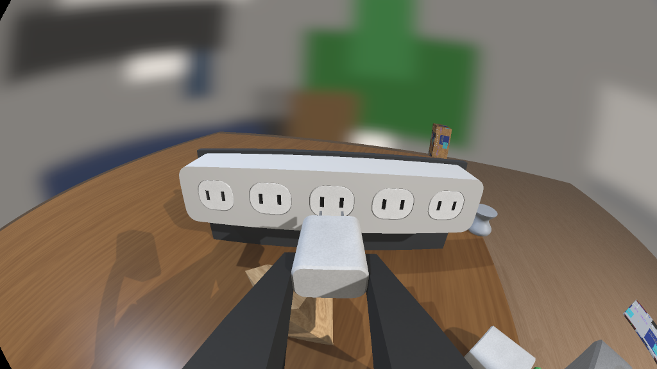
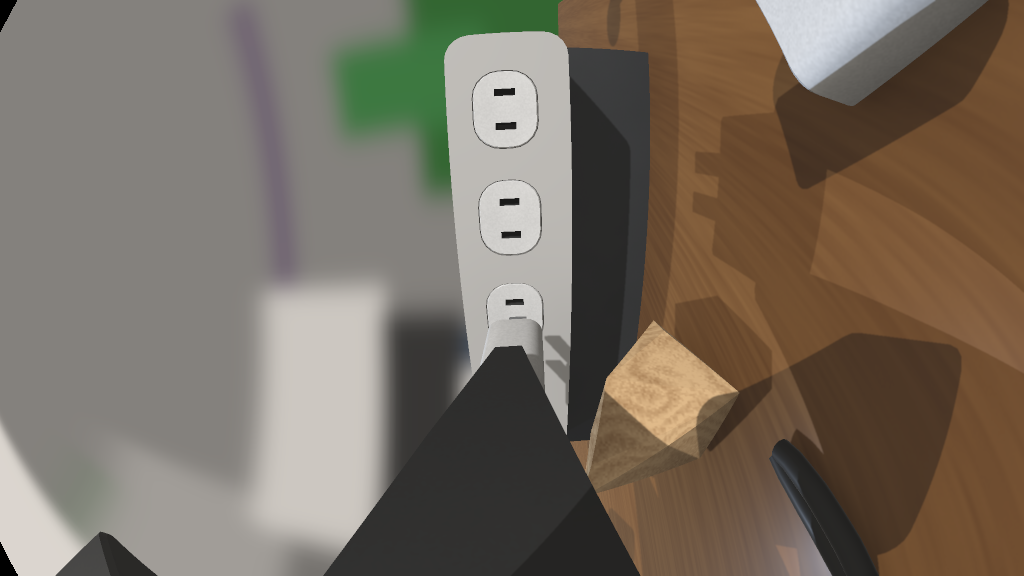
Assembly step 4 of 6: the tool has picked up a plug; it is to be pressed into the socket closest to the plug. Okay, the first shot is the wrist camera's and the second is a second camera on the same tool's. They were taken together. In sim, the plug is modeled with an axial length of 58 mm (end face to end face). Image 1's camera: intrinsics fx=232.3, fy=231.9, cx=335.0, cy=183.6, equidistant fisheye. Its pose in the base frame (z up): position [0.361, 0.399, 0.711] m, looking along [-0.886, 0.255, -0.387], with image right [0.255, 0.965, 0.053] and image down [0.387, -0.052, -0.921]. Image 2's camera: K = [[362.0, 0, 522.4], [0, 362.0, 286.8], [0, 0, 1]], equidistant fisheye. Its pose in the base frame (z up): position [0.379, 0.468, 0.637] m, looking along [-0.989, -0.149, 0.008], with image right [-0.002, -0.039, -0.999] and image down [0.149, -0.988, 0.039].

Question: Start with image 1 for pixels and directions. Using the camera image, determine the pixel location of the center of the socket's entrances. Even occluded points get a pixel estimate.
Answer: (331, 202)
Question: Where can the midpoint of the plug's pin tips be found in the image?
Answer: (331, 215)
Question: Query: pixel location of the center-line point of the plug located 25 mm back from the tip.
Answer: (330, 238)
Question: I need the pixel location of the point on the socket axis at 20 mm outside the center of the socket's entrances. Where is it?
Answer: (331, 218)
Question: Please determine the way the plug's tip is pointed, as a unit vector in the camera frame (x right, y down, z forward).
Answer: [0.00, -0.35, 0.94]
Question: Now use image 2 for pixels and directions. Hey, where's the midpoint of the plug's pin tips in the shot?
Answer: (519, 332)
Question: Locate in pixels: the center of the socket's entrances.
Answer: (515, 315)
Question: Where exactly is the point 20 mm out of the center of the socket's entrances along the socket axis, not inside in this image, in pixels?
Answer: (514, 340)
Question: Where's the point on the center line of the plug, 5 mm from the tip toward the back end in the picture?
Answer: (518, 339)
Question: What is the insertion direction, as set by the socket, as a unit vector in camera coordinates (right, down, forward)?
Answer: [-0.01, -0.39, 0.92]
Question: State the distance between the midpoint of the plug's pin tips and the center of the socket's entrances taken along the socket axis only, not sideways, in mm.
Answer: 13.9 mm
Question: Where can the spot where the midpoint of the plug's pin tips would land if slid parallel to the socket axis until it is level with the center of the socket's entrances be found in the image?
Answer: (519, 315)
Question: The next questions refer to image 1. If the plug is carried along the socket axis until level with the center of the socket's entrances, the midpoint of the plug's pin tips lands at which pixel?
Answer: (331, 204)
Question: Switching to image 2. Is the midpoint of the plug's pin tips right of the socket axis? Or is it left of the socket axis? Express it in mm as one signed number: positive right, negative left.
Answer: 1.6
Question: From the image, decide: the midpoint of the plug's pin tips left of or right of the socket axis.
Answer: right
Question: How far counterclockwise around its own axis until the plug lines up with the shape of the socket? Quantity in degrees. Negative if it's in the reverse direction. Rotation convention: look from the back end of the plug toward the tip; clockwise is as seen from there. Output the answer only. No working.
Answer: -1.7
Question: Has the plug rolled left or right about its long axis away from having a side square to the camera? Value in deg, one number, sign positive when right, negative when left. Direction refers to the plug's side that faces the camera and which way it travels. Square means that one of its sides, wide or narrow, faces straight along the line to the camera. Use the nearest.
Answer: -8.1
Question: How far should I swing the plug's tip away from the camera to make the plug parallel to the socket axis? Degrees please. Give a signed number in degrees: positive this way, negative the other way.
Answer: 0.6
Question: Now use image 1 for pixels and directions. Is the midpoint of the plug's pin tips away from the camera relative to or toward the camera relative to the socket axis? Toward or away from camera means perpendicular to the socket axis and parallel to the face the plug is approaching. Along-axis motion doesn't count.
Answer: away
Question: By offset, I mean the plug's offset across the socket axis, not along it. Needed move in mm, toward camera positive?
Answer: 1.6 mm
